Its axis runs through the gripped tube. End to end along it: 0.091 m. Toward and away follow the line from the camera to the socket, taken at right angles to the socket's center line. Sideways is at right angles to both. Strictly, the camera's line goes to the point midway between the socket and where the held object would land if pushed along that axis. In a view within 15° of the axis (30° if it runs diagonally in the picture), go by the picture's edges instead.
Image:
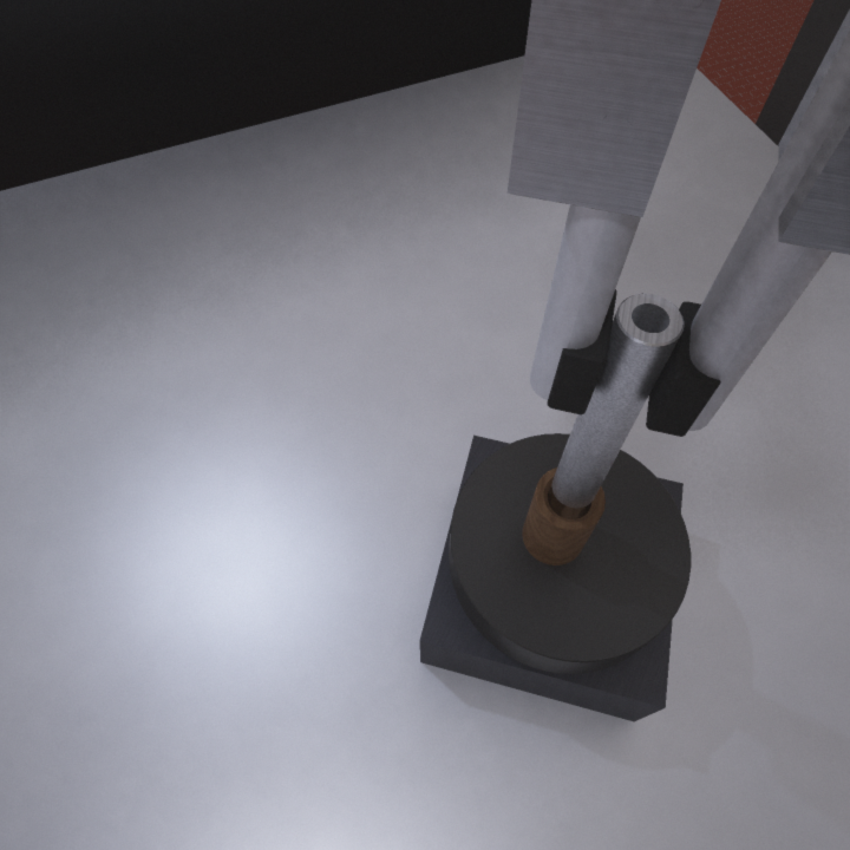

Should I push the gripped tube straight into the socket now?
No. Shift the gripped tube 0.8 mm nearer to the camera. Then push it straight in.
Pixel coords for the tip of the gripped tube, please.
(574, 487)
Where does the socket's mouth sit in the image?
(570, 497)
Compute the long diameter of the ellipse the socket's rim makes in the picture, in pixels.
45 px
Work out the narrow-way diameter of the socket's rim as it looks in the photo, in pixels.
39 px
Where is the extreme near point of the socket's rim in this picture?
(562, 515)
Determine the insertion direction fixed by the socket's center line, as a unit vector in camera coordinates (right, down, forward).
[0.00, 0.51, 0.86]
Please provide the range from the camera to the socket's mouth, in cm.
24.0 cm
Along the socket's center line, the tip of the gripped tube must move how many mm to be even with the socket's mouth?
6.1 mm
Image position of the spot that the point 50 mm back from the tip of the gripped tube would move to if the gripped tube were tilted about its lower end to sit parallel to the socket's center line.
(608, 411)
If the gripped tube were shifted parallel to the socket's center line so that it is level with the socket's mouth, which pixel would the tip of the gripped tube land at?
(570, 494)
